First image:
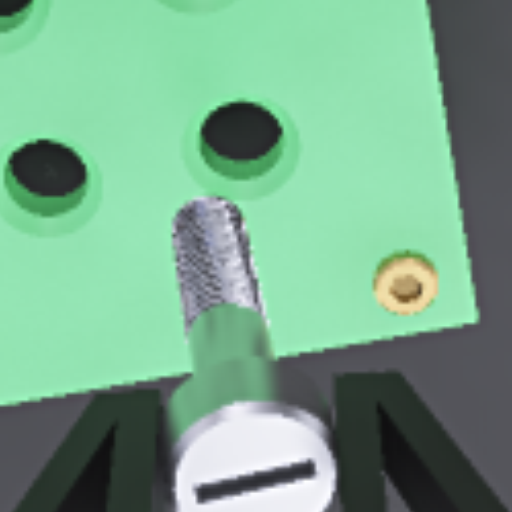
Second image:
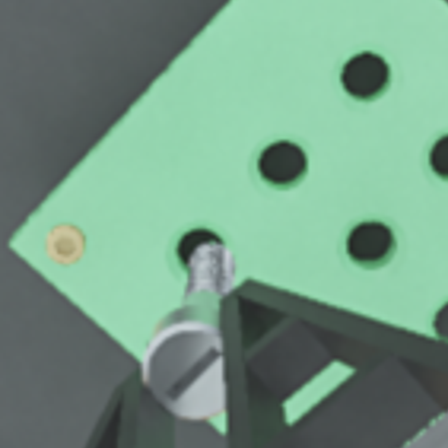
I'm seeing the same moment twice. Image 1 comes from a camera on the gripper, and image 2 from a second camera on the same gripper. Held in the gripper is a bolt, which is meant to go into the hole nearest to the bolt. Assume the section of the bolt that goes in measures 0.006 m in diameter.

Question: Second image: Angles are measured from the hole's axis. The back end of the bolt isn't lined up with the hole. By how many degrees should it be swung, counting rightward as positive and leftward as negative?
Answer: +6°
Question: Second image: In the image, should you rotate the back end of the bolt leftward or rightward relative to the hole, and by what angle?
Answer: Rightward, 6°
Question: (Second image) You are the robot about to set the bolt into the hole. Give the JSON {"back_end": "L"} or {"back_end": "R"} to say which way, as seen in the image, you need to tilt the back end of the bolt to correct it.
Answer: {"back_end": "R"}
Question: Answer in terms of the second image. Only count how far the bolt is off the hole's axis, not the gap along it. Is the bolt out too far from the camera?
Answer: No
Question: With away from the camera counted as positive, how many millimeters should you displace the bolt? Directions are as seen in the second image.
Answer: 2 mm
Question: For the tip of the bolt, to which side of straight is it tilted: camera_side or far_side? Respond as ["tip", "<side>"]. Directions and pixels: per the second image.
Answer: ["tip", "camera_side"]
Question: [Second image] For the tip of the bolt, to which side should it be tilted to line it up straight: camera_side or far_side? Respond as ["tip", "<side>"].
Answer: ["tip", "far_side"]
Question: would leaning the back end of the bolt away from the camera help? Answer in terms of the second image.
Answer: no
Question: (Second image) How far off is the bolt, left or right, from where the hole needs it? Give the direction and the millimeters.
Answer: 2 mm right
